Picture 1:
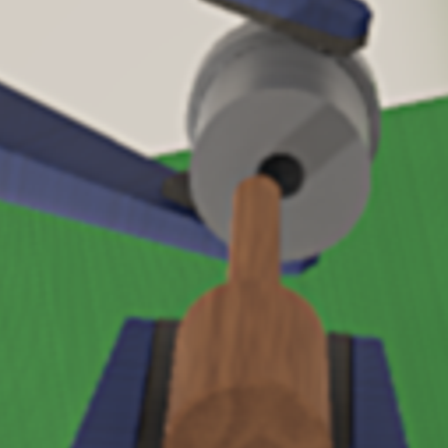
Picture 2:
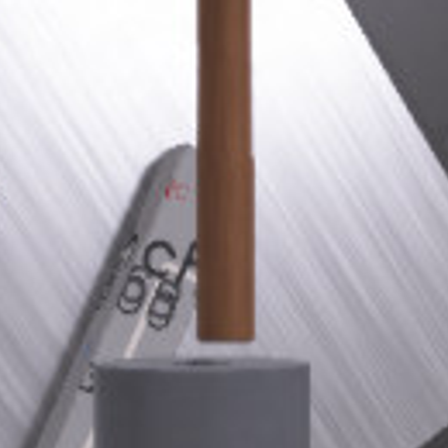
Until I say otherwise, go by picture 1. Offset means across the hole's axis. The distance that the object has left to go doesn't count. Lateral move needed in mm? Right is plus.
2.2 mm
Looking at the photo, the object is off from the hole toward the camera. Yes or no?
No
